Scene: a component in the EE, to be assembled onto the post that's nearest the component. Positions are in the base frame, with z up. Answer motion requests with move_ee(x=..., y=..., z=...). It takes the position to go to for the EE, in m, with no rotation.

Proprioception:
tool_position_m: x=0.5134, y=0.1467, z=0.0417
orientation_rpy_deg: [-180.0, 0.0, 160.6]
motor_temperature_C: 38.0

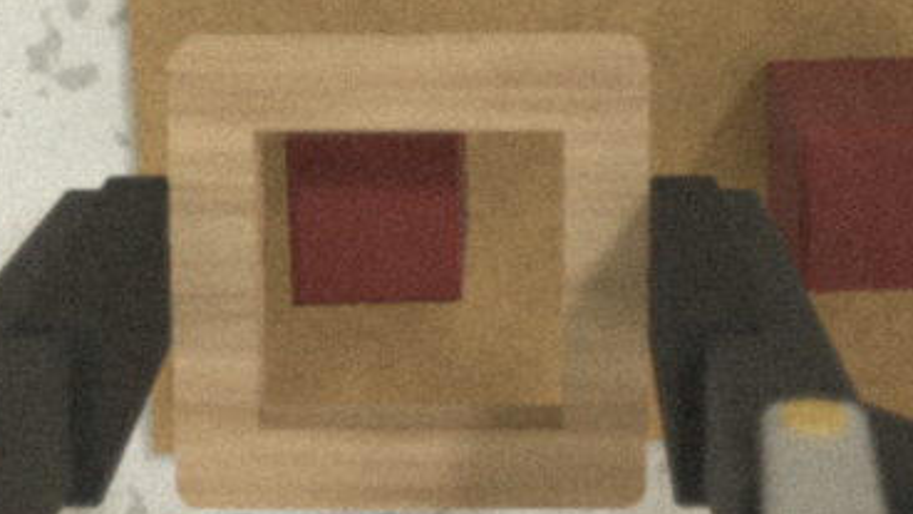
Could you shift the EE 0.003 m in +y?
move_ee(x=0.5134, y=0.1497, z=0.0417)
